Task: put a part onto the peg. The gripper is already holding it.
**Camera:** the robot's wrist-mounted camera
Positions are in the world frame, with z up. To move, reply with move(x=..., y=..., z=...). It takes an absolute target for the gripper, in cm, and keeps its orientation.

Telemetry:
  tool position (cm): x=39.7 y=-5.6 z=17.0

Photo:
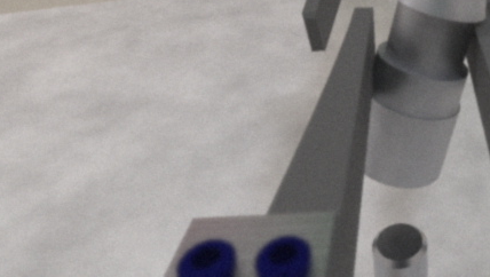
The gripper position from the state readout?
x=39.7 y=-5.6 z=17.0
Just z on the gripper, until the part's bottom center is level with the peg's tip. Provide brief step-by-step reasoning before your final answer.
Now at x=39.7 y=-5.6 z=17.0
Move by x=0.0 y=0.0 z=-1.5
x: 39.7 + 0.0 = 39.7
y: -5.6 + 0.0 = -5.6
z: 17.0 - 1.5 = 15.5
Answer: move(x=39.7, y=-5.6, z=15.5)
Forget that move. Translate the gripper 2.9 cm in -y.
move(x=39.7, y=-8.5, z=17.0)
